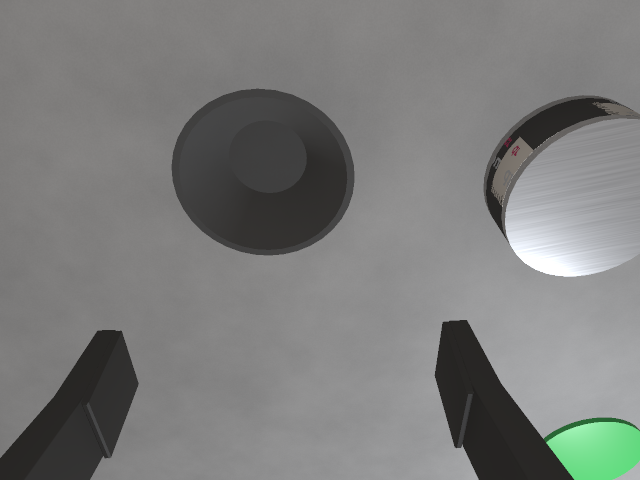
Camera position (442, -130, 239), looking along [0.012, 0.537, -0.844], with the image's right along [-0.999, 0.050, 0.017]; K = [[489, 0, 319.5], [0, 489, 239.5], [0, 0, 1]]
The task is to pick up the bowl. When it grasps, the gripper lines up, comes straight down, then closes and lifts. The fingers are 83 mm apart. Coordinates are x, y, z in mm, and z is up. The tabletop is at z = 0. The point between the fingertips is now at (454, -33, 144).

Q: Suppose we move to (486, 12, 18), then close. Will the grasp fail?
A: Yes

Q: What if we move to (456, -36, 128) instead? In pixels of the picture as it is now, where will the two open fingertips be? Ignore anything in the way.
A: (138, 311) and (420, 303)

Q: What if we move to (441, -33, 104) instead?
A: (205, 268) and (450, 261)

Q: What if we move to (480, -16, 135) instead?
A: (72, 381) and (344, 374)

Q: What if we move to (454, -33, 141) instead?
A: (133, 351) and (436, 342)
